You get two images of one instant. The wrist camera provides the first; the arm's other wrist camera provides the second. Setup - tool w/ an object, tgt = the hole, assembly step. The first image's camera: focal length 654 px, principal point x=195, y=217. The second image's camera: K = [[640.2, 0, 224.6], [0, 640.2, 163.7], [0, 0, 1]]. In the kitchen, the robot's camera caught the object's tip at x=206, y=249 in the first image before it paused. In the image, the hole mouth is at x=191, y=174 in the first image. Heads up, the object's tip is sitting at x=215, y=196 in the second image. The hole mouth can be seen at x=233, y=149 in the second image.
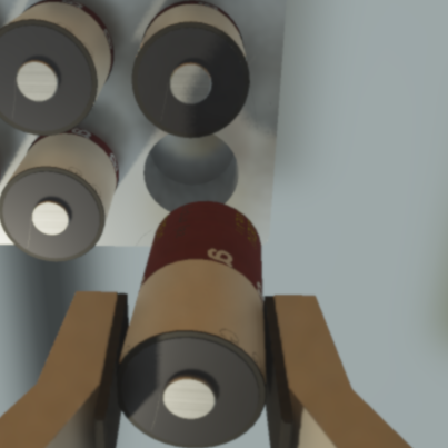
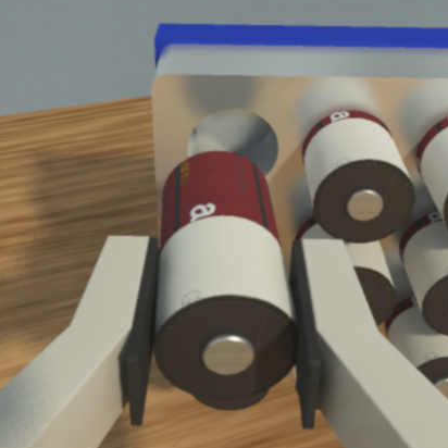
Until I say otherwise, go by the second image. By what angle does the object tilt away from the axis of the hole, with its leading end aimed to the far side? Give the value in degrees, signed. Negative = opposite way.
0
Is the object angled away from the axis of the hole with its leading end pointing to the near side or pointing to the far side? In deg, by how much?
0°
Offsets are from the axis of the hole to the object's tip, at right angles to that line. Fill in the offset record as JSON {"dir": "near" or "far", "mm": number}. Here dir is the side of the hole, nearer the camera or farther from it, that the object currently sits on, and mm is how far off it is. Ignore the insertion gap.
{"dir": "near", "mm": 5}
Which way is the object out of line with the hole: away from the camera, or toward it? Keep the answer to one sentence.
It is out of line toward the camera.
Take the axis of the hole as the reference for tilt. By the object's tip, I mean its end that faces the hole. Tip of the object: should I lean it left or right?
Right.
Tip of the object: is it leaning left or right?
Left.
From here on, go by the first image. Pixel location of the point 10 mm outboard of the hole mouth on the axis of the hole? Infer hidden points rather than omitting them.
x=190, y=189
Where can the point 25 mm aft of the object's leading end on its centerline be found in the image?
x=199, y=309
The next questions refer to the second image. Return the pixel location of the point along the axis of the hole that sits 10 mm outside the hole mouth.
x=233, y=167
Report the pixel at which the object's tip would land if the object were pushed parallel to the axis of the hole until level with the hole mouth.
x=218, y=133
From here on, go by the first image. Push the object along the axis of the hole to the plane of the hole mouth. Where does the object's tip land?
x=206, y=191
